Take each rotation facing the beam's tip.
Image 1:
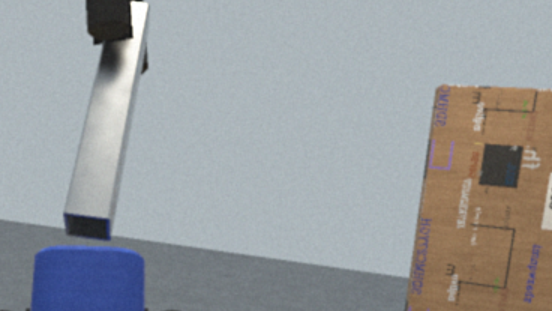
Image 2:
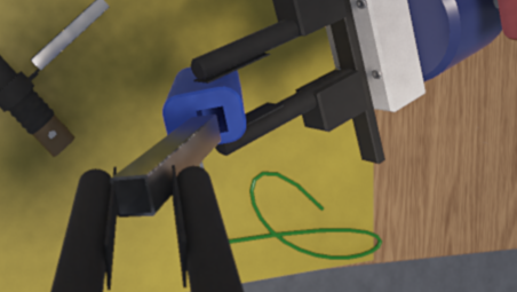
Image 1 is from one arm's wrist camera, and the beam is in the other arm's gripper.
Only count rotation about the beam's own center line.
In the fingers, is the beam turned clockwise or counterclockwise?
Clockwise
